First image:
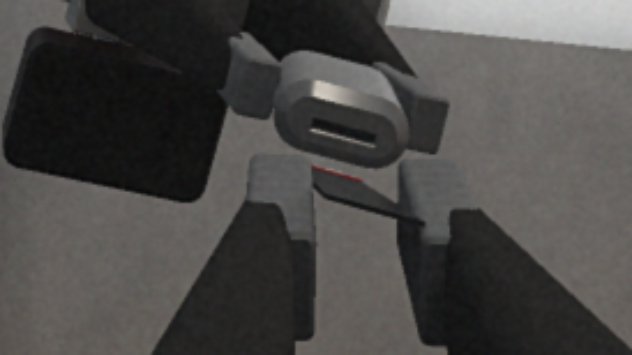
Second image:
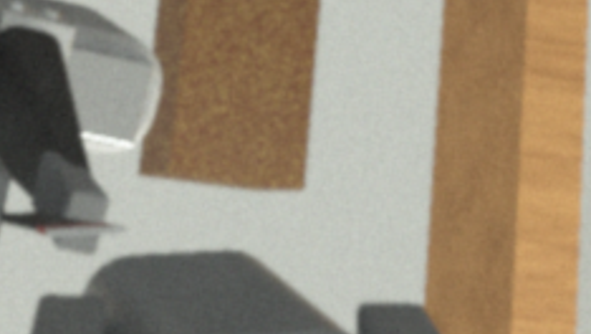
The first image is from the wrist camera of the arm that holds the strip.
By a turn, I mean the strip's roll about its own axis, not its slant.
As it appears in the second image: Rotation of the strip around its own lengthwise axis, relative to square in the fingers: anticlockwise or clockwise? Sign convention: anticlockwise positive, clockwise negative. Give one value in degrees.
14
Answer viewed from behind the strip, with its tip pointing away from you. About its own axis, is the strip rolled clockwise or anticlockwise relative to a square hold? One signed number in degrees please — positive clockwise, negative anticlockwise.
14
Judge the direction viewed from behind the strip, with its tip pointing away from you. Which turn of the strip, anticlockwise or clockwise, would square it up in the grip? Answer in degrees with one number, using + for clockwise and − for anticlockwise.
-14
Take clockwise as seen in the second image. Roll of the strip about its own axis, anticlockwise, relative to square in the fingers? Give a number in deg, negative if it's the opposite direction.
14
